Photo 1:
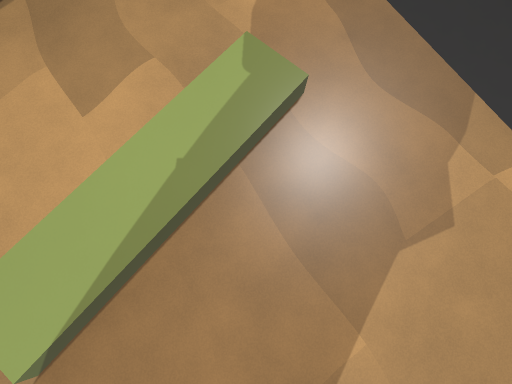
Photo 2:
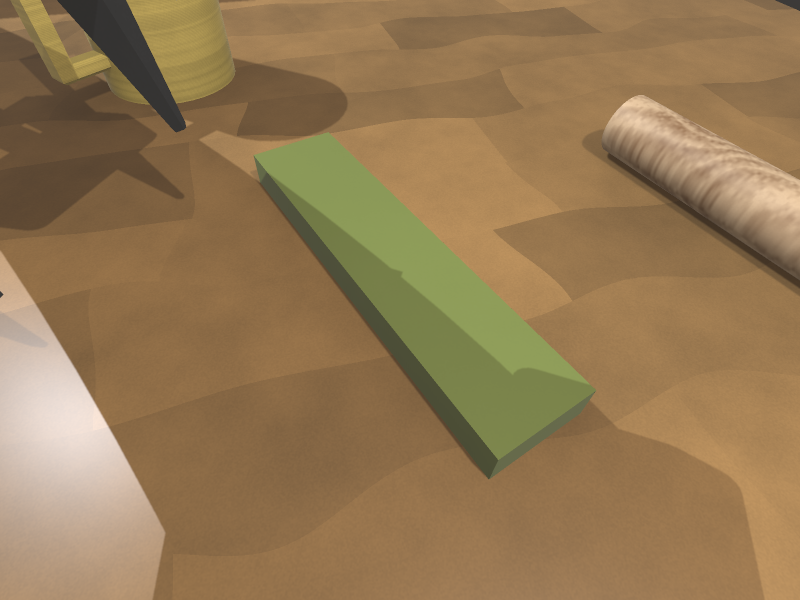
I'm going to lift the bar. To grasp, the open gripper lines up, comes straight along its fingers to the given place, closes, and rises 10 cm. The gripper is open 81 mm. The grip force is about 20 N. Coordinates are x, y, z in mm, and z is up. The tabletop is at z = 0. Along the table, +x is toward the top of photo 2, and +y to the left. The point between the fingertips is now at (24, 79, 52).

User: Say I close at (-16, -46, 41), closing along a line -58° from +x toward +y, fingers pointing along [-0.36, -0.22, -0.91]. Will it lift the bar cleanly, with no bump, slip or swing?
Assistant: No
